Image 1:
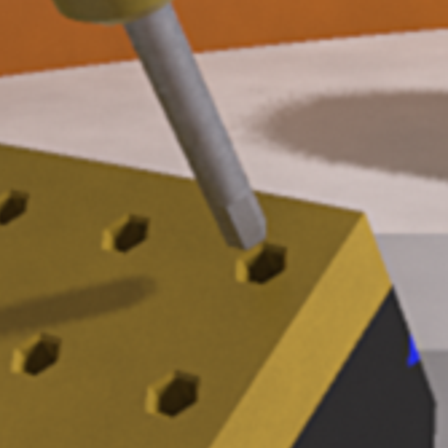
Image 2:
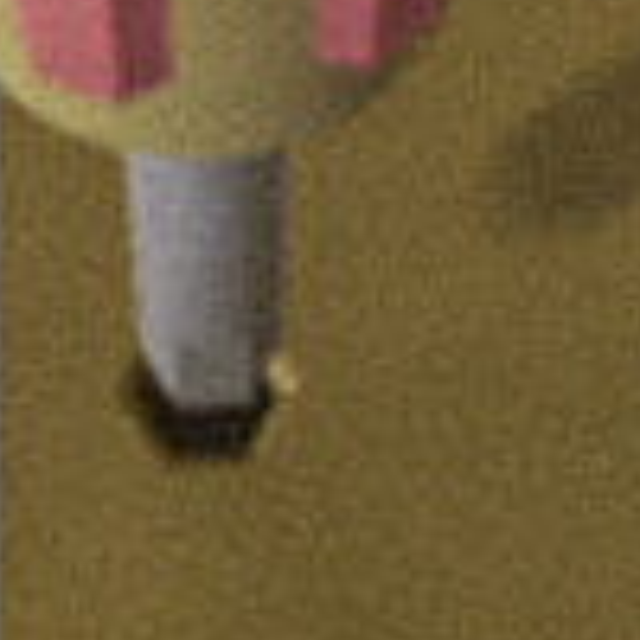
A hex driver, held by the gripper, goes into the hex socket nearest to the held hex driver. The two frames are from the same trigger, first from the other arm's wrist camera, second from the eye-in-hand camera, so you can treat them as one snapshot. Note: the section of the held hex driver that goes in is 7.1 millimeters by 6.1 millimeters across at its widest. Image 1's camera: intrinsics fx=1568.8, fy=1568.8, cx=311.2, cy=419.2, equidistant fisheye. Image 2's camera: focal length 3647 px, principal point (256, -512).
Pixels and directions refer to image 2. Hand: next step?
It's lined up and straight, so push it straight in.
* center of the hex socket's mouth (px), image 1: (261, 263)
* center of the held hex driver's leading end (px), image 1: (247, 235)
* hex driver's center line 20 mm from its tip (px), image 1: (204, 141)
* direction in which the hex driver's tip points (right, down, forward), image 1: [0.28, 0.60, 0.75]
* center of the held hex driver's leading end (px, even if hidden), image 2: (211, 347)
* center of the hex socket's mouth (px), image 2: (207, 388)
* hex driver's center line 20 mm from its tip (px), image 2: (207, 200)
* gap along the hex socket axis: 6.3 mm
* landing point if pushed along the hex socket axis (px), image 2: (212, 388)
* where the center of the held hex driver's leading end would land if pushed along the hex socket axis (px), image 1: (260, 263)
